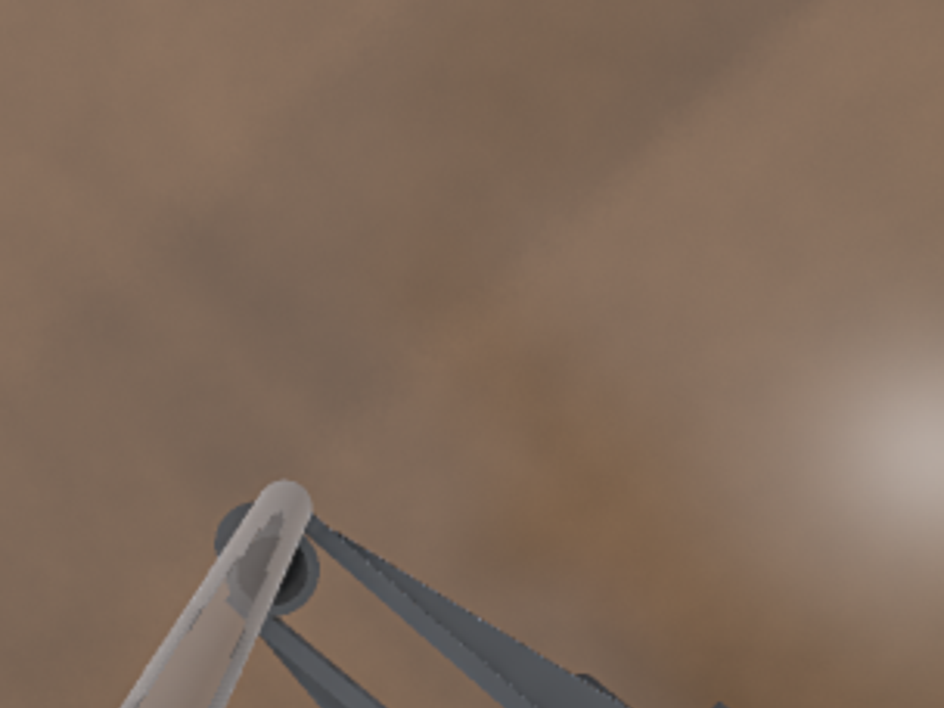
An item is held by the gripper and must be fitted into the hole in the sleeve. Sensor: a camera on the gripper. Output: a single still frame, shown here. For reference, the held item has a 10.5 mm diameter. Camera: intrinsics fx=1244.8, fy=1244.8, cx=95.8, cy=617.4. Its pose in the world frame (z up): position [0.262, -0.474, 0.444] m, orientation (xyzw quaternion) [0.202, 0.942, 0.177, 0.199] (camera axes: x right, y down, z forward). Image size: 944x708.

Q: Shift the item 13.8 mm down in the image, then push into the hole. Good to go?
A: No. Swing the item's rear end 13° right and 5° up in the image, pivoting on its tip. Then make that move, and guide it straight in.
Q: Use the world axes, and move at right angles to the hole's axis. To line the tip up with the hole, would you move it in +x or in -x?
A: +x
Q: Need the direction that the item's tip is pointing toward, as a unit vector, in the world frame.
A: [0.10, 0.09, -0.99]
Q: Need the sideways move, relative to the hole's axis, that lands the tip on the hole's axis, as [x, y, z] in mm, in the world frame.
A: [6.6, 11.8, 3.3]
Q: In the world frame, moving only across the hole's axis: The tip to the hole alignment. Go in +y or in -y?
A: +y
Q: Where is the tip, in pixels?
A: (284, 507)
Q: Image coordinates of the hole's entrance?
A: (272, 571)
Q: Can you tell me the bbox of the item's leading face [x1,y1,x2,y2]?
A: [257, 480, 311, 533]
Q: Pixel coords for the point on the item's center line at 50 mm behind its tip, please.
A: (246, 576)
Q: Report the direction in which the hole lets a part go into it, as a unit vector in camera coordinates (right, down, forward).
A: [0.03, -0.22, 0.98]
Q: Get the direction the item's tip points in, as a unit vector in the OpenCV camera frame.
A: [0.26, -0.30, 0.92]
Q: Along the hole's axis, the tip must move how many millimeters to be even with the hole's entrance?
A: Unclear when looking along the axis: about 0 to 14 mm. A look from the side would settle it.
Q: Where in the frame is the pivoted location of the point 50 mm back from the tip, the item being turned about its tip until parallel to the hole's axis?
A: (321, 549)
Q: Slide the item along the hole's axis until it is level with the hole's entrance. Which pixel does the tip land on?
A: (280, 502)
